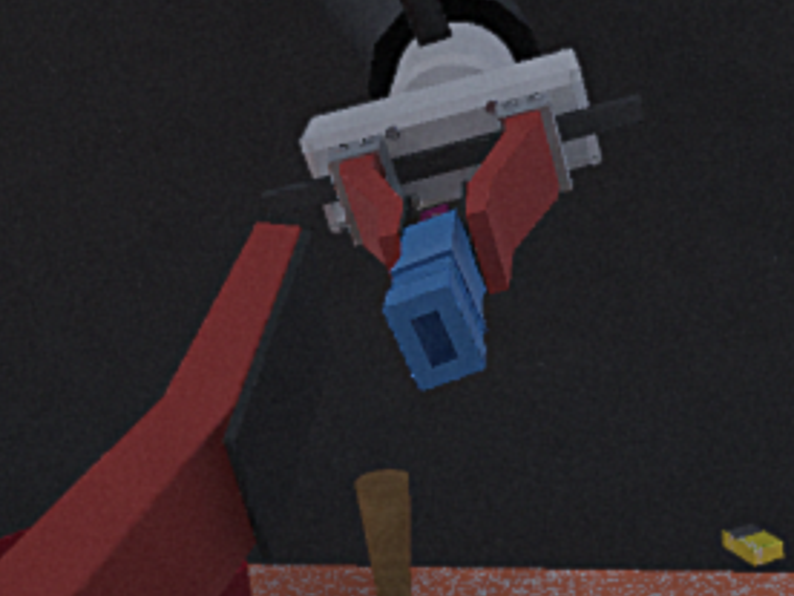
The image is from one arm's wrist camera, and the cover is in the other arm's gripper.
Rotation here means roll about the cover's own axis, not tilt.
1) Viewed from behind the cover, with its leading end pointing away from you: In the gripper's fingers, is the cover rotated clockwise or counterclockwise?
clockwise

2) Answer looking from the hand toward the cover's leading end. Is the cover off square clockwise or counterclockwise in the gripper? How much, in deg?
clockwise, 6°
